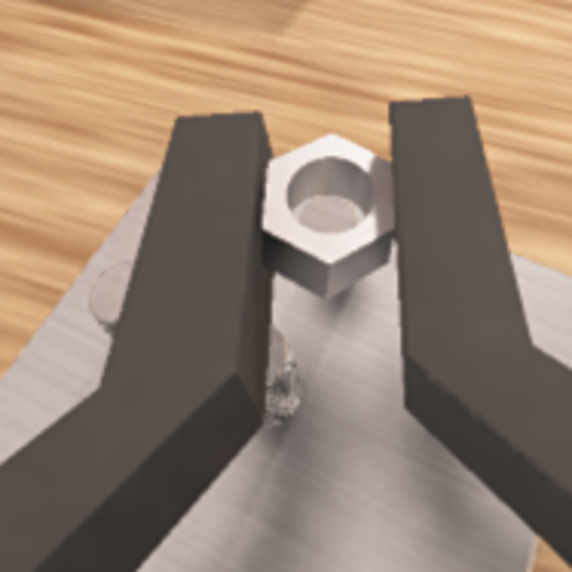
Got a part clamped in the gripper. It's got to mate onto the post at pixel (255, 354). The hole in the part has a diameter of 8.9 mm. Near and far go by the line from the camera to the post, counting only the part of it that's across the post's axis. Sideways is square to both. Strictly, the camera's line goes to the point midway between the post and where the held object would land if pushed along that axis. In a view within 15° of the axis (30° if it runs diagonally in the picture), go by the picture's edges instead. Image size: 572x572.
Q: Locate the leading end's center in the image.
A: (326, 232)
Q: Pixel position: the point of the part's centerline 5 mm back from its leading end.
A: (329, 204)
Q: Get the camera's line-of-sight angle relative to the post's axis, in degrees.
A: 21°
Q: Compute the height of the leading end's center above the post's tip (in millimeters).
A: 21 mm
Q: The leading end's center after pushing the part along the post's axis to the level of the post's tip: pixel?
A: (341, 311)
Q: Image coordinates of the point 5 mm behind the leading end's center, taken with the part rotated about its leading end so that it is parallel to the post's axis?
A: (322, 209)
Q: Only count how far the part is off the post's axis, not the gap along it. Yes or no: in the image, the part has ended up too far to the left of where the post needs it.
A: No
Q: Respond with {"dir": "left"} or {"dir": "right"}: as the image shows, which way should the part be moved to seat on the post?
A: {"dir": "left"}
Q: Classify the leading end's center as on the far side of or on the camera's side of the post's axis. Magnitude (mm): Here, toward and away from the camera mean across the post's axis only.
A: 0 mm
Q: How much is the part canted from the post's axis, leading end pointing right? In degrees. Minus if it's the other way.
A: -10
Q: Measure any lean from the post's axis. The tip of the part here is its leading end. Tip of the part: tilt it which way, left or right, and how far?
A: 10° to the right
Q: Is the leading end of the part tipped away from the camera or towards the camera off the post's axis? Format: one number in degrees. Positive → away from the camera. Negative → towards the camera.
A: -3
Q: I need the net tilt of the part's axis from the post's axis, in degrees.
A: 11°
